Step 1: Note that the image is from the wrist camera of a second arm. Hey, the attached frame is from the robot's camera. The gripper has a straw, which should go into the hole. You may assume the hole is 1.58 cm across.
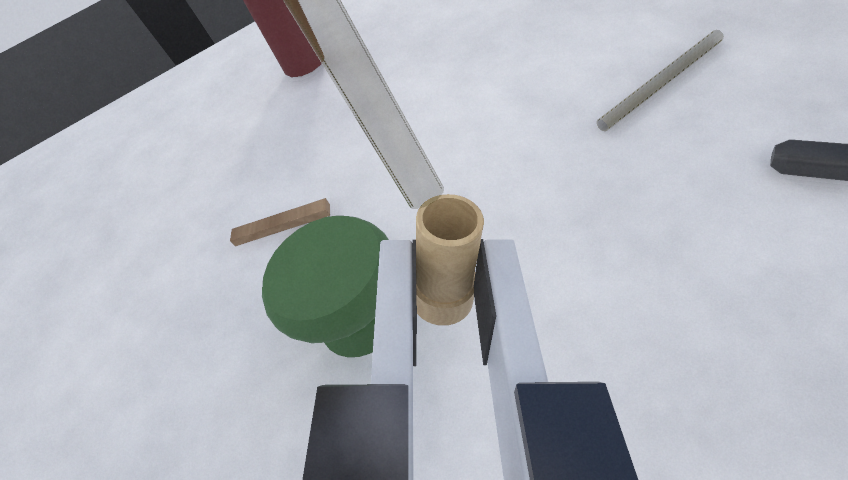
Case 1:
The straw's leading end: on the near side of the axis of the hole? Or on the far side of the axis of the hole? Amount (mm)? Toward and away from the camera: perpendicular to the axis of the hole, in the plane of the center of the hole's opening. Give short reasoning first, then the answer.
Tip at (426, 196), hole at (450, 218)
Gap along the axis ≈ 13.0 mm
Pushed straight in, it lands at (425, 228)
Its miss has a component of 11.7 px to the near side
Scale that way ≈ 2.73 px/mm
Offset = 11.7 / 2.73 = 4.3 mm
Final answer: 4.3 mm to the near side

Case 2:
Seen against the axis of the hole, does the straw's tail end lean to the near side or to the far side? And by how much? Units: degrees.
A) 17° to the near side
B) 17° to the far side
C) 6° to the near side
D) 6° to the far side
B

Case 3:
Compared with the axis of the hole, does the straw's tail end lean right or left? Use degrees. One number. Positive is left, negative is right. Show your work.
Tip at (426, 196)
30 mm back along its center line: (365, 92)
If it were straight, that would be at (429, 97)
The difference has a component of 68.7 px left
At about 4.62 px/mm, that's 68.7 / 4.62 = 14.9 mm
Its tail end leans asin(14.9 / 30) = 30° that way, so its tip points right
Final answer: +30
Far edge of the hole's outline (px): (451, 197)
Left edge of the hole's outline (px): (422, 216)
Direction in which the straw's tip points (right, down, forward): [0.46, 0.74, 0.49]
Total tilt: 34°
